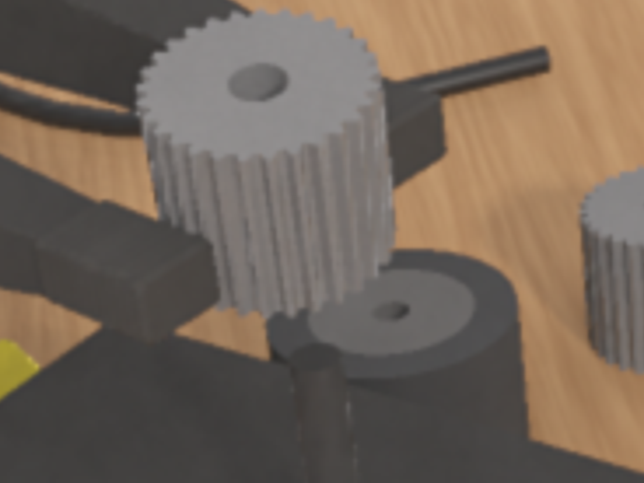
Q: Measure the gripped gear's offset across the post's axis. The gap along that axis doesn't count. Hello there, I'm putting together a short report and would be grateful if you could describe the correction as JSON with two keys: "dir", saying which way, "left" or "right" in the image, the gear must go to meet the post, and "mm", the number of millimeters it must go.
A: {"dir": "right", "mm": 1.8}
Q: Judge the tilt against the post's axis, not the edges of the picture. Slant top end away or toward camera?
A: away
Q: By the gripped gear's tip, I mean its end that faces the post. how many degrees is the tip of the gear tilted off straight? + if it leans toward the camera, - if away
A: -11.7°
